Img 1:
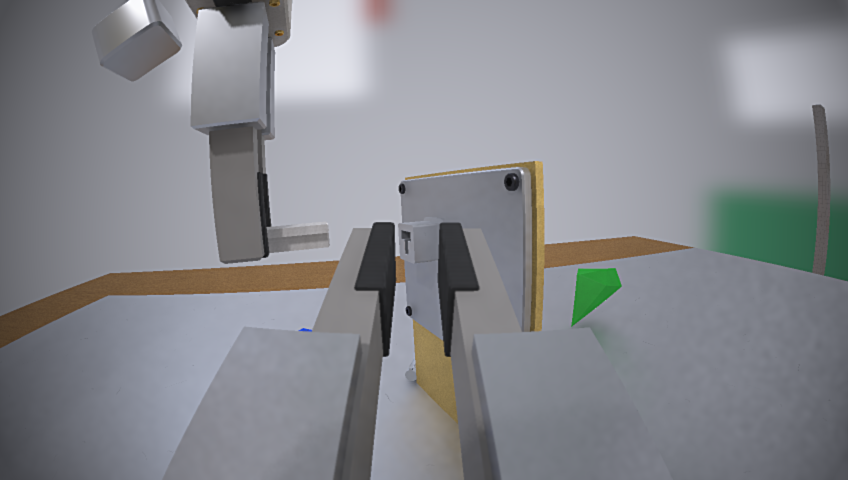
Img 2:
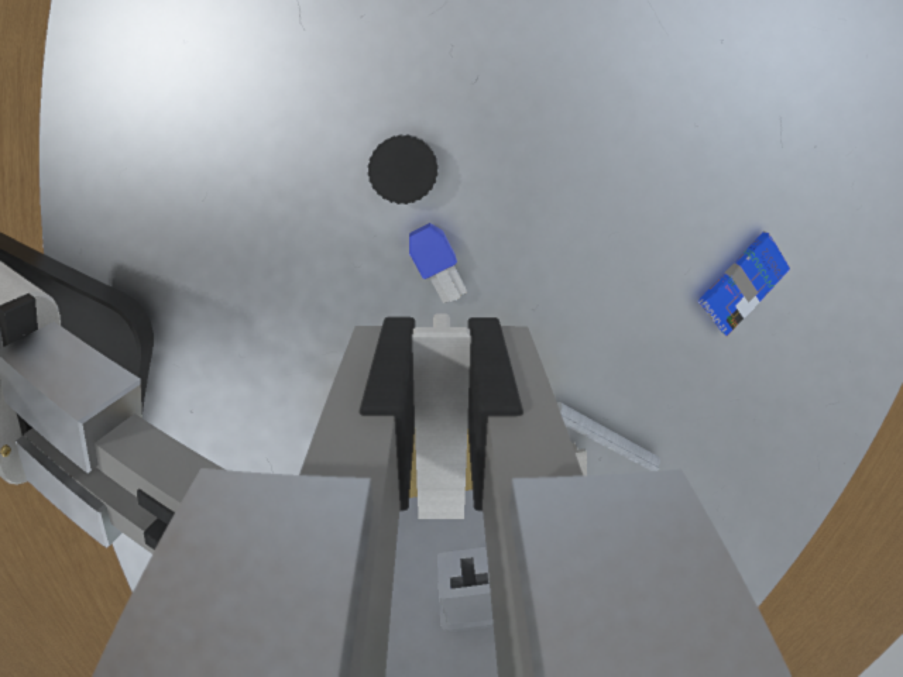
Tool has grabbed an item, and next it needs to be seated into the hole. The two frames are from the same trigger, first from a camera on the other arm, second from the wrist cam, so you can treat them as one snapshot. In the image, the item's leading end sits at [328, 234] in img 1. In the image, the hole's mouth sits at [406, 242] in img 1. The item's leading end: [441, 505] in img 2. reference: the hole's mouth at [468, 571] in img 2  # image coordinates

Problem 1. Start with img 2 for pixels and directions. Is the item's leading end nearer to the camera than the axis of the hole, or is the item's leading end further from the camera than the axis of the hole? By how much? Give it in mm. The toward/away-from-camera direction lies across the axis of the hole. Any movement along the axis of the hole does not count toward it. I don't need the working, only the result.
8.3 mm nearer
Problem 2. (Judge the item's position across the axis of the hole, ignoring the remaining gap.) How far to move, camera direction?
8.3 mm away from the camera.
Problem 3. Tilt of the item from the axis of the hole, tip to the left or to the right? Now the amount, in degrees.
8.0° left
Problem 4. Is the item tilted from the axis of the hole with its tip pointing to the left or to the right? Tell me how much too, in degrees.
8.0° left
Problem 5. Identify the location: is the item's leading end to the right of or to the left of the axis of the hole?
Left
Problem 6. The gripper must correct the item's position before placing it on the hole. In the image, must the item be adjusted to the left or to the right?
To the right
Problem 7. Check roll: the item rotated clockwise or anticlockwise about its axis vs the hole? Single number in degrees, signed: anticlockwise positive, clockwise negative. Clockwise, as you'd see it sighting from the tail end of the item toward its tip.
-2.4
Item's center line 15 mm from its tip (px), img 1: [297, 237]
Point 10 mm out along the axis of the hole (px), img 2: [464, 552]
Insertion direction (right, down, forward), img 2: [0.13, 0.89, 0.43]
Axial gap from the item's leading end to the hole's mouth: 40.4 mm
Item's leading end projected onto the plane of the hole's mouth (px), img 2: [459, 593]
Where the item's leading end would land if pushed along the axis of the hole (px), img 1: [407, 226]
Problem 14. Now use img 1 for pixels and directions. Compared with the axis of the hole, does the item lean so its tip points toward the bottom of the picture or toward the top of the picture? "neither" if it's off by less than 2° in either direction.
neither
